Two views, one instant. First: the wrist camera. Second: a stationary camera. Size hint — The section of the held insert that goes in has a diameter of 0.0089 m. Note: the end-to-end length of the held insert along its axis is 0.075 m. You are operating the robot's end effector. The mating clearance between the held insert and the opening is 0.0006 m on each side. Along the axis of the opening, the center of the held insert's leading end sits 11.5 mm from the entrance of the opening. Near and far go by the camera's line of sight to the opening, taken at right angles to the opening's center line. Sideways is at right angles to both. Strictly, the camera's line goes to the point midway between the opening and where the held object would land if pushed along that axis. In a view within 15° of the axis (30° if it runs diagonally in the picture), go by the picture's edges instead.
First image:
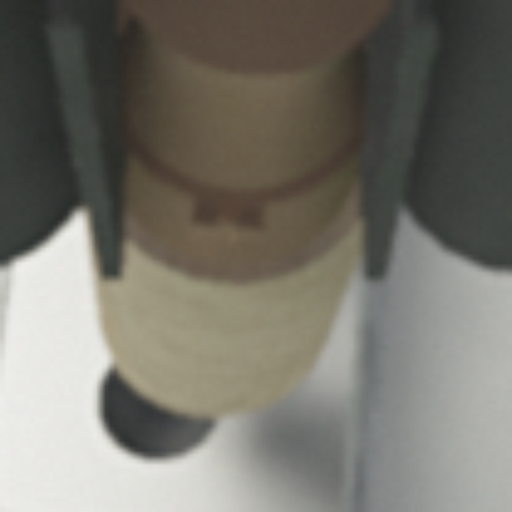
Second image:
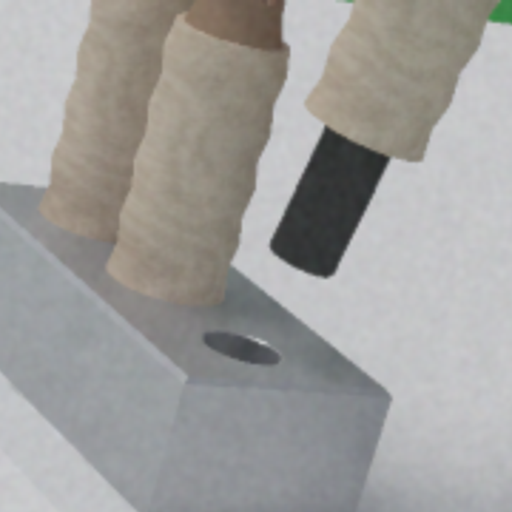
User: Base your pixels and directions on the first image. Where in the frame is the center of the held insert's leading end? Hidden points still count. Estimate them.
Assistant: (208, 354)
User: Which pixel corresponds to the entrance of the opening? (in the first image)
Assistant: (159, 400)
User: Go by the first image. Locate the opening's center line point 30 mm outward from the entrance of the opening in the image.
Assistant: (99, 278)
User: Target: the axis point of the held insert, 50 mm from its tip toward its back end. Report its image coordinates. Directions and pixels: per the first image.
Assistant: (233, 144)
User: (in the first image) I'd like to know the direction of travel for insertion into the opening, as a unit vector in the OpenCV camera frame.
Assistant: [0.11, 0.46, 0.88]
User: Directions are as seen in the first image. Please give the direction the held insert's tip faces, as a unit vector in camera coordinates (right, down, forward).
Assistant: [-0.03, 0.38, 0.92]
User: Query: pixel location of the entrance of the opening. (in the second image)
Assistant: (242, 347)
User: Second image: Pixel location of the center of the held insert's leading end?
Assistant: (300, 261)
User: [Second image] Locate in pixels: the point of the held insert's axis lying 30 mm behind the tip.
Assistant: (410, 34)
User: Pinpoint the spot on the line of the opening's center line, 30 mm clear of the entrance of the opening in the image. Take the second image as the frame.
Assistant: (311, 112)
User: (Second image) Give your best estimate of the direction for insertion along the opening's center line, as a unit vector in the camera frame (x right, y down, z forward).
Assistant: [-0.25, 0.86, 0.45]
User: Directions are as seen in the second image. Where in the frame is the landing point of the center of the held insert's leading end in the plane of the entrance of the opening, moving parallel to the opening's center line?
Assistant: (274, 348)
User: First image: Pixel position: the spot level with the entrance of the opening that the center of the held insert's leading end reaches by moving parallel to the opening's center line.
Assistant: (223, 396)
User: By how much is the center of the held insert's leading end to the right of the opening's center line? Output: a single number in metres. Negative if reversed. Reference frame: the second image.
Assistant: +0.004
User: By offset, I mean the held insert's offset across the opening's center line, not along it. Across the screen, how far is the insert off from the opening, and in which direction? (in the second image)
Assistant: 4 mm to the right
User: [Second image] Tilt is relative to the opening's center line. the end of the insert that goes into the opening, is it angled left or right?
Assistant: left
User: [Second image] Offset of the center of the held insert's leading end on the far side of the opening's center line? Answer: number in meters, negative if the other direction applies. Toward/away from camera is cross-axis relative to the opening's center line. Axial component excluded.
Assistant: +0.004
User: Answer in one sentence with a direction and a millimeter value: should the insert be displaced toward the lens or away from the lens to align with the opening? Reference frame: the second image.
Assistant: It should be displaced 4 mm toward the lens.
